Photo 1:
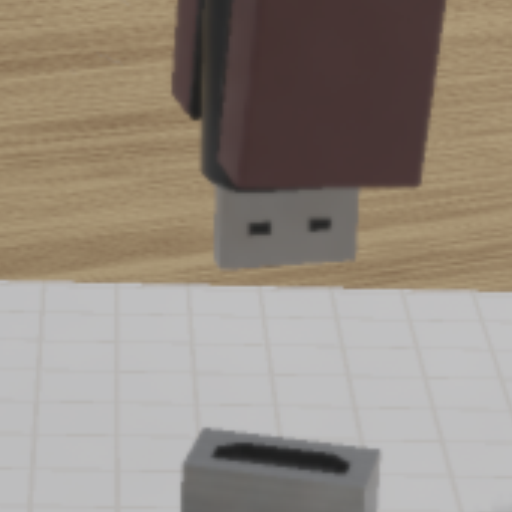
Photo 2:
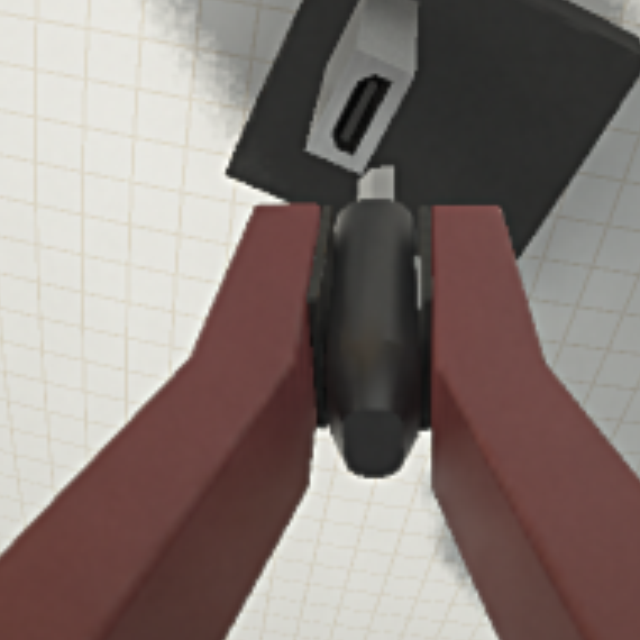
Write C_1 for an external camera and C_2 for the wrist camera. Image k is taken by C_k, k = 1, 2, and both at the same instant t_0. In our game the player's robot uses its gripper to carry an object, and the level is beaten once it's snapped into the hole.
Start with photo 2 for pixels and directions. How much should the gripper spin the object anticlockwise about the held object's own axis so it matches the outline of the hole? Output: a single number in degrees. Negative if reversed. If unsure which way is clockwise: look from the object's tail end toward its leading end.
-26

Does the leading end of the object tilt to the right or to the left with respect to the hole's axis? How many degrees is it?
Left, 3 degrees

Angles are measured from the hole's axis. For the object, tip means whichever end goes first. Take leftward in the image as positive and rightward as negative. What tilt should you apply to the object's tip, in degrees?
-3°

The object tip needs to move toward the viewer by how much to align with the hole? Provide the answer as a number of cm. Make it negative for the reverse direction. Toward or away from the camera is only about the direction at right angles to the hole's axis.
0.17

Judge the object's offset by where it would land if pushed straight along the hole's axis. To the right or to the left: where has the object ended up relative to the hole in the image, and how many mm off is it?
To the right, 4.5 mm

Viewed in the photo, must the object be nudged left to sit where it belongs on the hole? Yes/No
Yes
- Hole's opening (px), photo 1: [282, 457]
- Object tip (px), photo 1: [282, 257]
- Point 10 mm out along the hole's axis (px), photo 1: [287, 368]
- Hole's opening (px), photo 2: [358, 113]
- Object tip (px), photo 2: [377, 212]
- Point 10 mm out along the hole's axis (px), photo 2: [353, 145]
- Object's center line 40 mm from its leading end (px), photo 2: [373, 442]
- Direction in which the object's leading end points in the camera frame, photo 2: [-0.01, -0.49, 0.87]
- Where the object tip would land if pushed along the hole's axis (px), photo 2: [386, 127]
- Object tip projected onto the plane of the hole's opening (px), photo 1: [271, 475]

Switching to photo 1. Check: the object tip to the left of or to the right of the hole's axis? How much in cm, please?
Left, 0.11 cm

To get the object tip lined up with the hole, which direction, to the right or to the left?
Right
